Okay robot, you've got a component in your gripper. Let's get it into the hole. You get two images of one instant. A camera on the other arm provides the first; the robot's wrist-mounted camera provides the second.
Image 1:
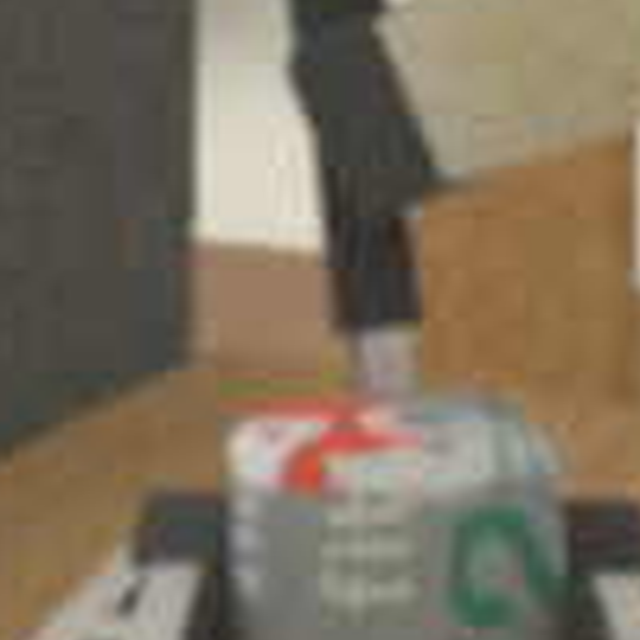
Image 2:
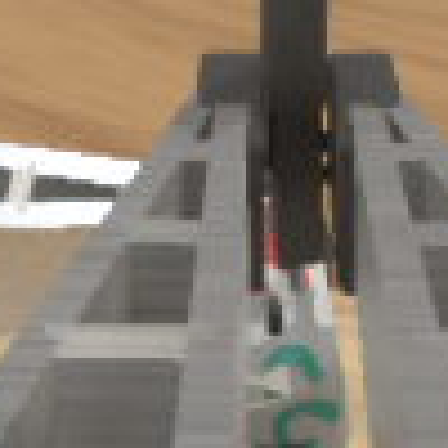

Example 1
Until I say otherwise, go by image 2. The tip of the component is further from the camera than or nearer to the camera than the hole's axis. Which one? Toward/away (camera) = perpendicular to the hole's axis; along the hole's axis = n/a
Further
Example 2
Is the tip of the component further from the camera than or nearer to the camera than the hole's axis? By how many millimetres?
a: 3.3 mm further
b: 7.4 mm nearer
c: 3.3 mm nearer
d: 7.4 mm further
a
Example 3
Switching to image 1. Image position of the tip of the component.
[385, 395]
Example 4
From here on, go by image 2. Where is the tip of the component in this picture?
[295, 276]
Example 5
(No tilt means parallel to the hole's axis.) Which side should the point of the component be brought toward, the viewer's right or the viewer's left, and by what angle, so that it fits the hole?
The viewer's right, 8.6°
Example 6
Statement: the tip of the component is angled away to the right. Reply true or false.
false
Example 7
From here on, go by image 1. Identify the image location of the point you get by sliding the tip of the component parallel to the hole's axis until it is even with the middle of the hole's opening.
[385, 403]
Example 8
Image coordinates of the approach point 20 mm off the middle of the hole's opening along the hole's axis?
[435, 141]
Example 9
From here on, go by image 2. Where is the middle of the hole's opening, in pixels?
[273, 315]
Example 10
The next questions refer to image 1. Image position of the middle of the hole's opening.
[439, 411]
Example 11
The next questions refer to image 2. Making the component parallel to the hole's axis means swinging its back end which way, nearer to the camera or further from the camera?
Nearer
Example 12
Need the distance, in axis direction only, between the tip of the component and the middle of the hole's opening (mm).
0.6 mm
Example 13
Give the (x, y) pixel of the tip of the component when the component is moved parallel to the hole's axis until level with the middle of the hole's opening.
[295, 279]
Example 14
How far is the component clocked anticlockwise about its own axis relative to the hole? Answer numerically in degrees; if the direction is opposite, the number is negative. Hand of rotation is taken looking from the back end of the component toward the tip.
1.8
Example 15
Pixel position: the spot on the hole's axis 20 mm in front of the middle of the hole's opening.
[245, 186]
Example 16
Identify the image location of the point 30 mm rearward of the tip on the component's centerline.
[294, 52]
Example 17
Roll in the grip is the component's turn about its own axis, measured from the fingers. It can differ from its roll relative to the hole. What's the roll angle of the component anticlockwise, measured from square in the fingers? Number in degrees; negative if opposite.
8.5
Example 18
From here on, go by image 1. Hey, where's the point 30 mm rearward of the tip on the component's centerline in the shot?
[338, 4]
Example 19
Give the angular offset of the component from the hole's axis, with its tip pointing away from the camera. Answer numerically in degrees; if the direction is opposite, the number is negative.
-7.2
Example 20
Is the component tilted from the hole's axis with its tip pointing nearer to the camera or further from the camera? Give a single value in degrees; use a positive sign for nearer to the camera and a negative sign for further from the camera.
7.2
